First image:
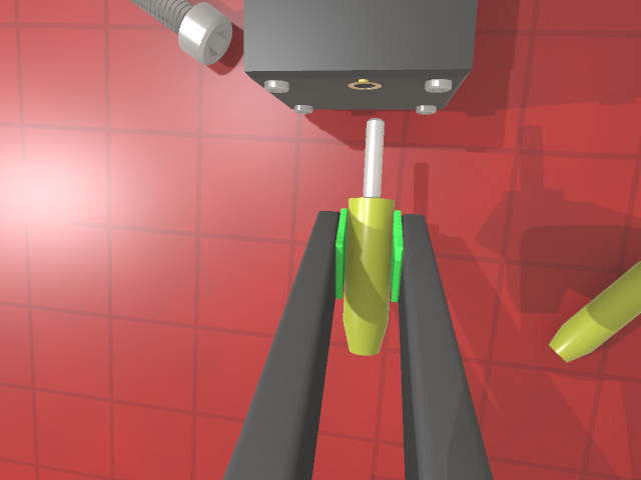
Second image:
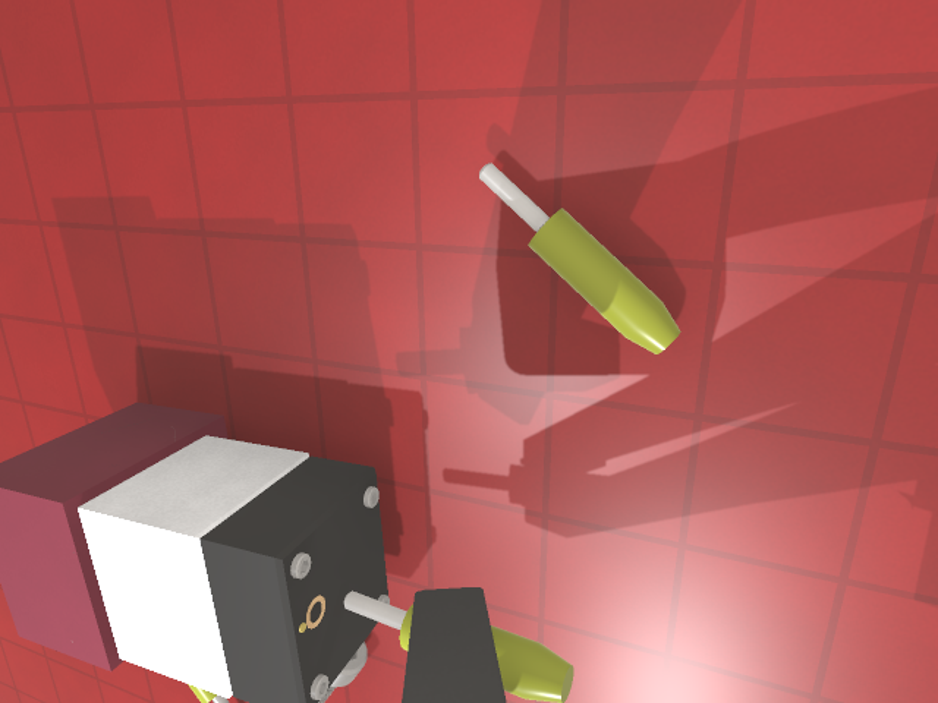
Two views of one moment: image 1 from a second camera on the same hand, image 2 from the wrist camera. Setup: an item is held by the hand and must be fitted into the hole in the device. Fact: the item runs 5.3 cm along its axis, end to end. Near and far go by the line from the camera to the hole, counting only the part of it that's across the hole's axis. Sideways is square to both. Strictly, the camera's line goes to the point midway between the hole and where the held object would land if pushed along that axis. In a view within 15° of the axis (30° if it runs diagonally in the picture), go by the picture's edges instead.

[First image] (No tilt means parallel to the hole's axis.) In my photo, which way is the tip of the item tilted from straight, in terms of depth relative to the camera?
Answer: Away from the camera
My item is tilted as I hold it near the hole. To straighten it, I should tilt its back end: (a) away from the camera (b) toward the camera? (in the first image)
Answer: a
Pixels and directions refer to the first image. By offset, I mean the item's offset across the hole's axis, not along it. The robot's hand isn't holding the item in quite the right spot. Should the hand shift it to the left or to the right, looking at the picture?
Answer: It should shift it to the left.
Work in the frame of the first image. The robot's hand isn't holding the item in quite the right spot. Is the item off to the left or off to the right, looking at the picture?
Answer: It's off to the right.
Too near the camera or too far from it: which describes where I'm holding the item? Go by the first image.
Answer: Too far from it.
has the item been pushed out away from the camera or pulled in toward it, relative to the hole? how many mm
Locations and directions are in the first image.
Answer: pushed out away from the camera, 3.5 mm
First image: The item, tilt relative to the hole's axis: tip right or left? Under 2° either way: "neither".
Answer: neither
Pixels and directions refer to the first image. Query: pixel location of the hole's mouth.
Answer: (364, 85)
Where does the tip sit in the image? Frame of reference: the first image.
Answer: (375, 119)
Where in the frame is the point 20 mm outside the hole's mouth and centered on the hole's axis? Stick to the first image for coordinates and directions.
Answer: (360, 179)
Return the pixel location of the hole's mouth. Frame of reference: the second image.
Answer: (315, 612)
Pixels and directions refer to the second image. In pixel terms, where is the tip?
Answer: (347, 599)
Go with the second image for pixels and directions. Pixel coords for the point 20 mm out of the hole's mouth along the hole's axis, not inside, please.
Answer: (392, 633)
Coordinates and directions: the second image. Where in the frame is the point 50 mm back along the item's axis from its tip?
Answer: (553, 678)
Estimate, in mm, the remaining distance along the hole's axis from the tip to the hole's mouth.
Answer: 6.6 mm
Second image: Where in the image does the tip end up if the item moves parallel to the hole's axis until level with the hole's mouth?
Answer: (323, 592)
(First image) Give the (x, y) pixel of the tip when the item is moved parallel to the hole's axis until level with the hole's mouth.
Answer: (377, 89)
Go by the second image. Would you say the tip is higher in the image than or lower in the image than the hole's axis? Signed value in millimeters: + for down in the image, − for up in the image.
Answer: -4.3
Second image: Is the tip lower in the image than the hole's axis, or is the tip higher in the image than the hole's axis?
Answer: higher
